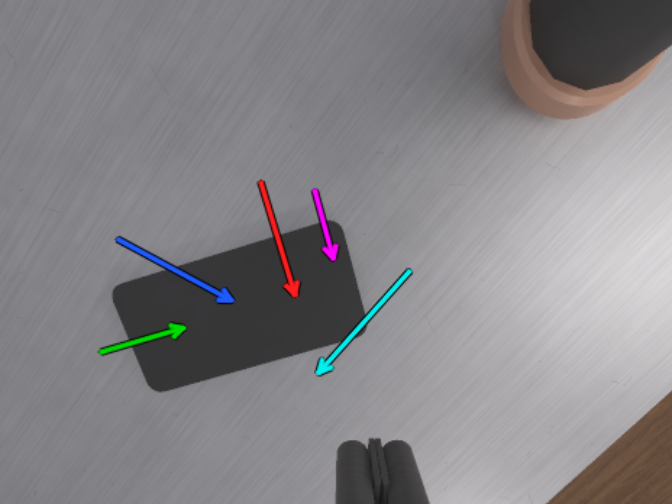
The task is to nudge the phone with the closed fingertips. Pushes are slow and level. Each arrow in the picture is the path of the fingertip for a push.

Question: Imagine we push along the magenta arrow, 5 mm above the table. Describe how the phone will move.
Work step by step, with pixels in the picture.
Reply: The push goes from (314, 191) to (333, 258).
In the picture, it goes mostly down.
The center of mass is at (242, 310).
The push's line passes right of the center of mass.
Pushing down, right of the center of mass, turns it clockwise.
Answer: It slides, and turns clockwise by about 15° (seen from above).
